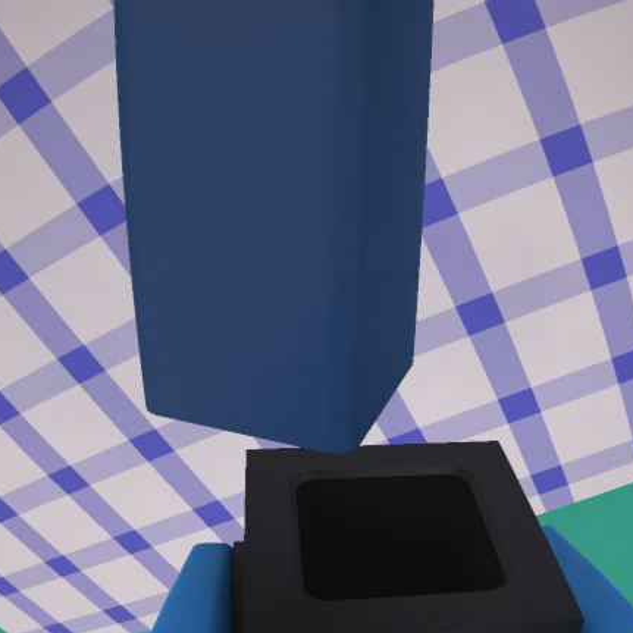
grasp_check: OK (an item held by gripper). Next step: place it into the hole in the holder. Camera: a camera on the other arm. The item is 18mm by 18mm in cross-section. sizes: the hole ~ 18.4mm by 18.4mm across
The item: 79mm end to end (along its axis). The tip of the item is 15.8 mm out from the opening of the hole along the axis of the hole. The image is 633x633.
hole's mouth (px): [394, 524]
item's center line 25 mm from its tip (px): [283, 74]
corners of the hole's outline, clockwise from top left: [295, 474], [465, 467], [511, 582], [304, 596]
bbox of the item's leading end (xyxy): [136, 326, 418, 458]
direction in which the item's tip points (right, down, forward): [-0.02, 0.85, 0.53]
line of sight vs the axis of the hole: 52°
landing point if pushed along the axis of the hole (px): [289, 529]
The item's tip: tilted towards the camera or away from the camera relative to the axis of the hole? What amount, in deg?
0°
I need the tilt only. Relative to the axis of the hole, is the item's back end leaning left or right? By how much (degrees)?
0°
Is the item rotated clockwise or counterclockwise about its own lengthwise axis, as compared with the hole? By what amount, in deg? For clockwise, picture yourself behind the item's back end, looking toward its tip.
clockwise, 26°
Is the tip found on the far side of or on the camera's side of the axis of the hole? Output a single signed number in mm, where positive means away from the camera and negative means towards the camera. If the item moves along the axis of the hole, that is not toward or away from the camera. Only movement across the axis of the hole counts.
-1.1
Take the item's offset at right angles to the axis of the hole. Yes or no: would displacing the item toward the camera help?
No
